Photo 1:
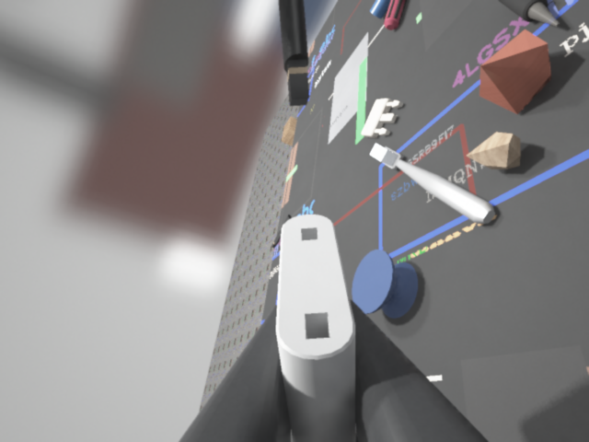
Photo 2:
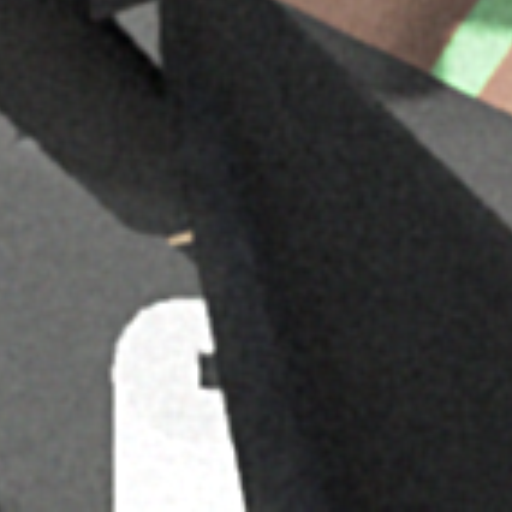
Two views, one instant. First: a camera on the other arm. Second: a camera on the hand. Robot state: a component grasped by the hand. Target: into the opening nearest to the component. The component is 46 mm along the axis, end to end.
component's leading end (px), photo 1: (299, 102)
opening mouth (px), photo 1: (309, 233)
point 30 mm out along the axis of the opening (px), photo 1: (299, 102)
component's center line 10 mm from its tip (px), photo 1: (295, 51)
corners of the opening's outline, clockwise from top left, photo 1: (300, 228), (317, 227), (318, 239), (301, 240)
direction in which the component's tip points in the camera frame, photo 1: [0.09, 0.99, 0.06]
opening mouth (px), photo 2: (228, 367)
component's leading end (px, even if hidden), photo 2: (226, 235)
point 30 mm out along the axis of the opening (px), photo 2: (250, 234)
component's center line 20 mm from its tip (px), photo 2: (114, 124)
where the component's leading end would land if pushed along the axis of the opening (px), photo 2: (208, 367)
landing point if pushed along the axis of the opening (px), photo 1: (308, 230)

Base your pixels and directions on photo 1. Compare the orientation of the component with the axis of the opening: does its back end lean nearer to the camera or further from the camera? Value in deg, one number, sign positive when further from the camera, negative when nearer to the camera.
25

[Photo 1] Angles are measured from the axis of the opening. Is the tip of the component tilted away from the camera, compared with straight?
No

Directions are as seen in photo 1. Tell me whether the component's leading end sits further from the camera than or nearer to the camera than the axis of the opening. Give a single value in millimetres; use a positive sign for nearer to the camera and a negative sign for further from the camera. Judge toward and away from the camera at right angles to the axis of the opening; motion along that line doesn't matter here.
-1.8

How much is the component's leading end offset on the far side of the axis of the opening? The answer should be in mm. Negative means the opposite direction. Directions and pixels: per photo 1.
1.8
